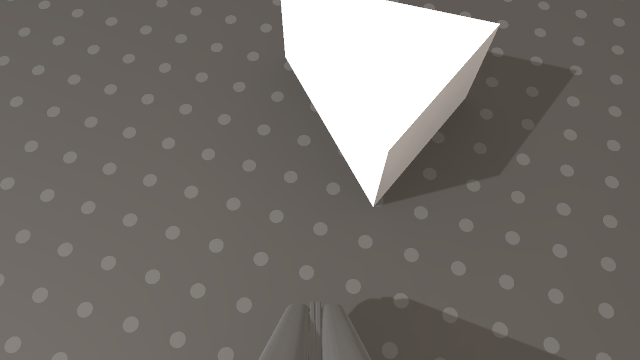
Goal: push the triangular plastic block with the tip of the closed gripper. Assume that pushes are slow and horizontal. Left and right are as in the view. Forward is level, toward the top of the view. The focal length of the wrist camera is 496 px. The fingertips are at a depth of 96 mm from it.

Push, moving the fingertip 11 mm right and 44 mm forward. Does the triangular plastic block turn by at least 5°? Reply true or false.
true

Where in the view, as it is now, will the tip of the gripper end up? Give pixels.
(361, 130)

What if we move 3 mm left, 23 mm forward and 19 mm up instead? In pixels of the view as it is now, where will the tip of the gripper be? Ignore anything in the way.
(297, 175)
